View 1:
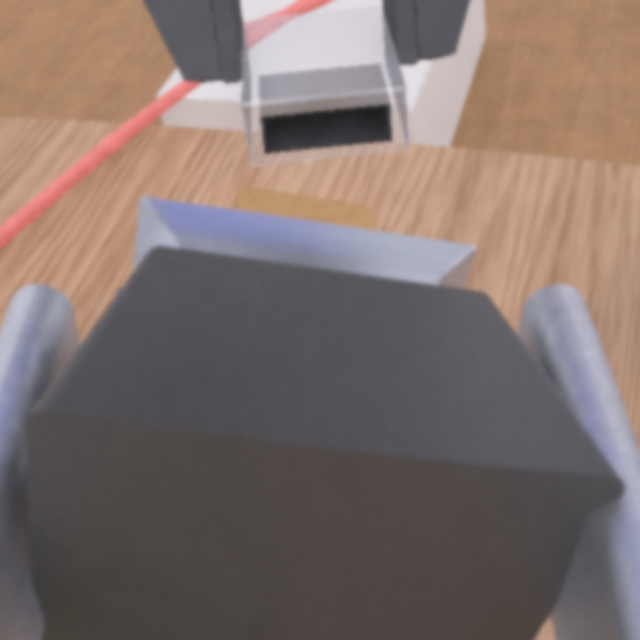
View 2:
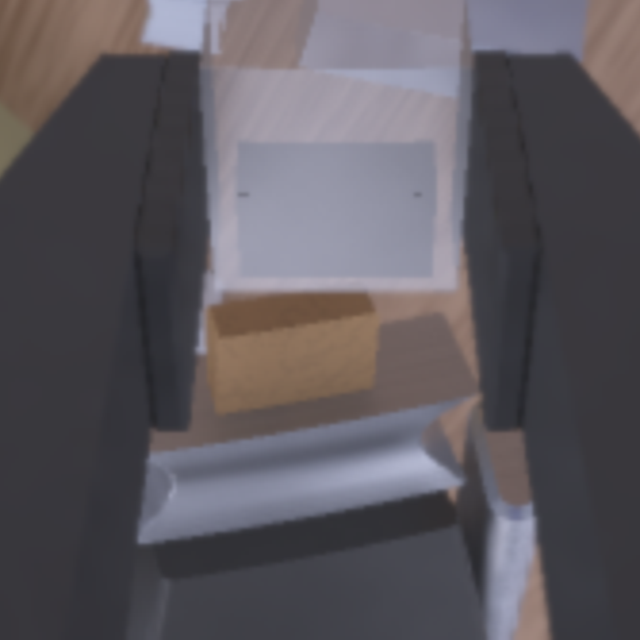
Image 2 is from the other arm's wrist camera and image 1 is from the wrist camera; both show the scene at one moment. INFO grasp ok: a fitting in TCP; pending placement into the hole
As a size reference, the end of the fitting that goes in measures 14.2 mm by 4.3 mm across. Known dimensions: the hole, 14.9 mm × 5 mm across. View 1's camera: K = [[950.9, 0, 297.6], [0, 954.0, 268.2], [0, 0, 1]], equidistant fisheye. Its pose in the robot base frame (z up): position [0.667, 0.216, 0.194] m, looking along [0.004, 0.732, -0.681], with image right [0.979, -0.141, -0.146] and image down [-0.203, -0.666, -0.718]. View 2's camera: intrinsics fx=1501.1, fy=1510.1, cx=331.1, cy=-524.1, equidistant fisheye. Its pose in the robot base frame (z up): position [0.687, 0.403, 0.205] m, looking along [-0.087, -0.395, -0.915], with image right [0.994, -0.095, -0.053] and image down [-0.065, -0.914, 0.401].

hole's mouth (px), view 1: [327, 129]
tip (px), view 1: [301, 212]
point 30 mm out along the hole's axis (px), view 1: [348, 299]
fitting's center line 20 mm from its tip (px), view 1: [302, 331]
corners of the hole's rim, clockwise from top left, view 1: [259, 116], [391, 103], [392, 141], [264, 154]
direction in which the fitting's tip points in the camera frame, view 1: [0.00, -0.58, 0.82]
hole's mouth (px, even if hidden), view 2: [335, 254]
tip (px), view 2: [292, 309]
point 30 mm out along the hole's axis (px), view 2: [335, 459]
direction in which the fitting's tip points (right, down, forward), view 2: [0.03, -0.96, -0.27]
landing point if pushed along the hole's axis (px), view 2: [289, 224]
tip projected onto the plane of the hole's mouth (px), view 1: [297, 157]
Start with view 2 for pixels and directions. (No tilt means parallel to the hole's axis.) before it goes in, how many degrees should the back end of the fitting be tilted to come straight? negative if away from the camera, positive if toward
-3°
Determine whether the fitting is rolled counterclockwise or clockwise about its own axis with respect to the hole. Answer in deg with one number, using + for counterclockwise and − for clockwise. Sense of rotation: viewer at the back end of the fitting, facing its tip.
-15
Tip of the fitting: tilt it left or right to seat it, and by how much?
Left by 2°
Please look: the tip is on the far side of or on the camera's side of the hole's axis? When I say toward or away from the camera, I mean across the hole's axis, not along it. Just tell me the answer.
far side
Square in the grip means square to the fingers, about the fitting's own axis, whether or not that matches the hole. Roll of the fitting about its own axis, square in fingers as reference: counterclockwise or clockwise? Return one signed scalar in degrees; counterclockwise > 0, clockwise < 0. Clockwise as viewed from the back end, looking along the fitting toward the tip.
-10
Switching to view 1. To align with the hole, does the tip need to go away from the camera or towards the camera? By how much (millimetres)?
3.3 mm towards
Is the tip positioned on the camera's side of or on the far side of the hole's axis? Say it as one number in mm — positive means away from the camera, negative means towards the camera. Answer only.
3.3
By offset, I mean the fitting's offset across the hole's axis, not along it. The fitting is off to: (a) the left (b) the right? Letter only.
a
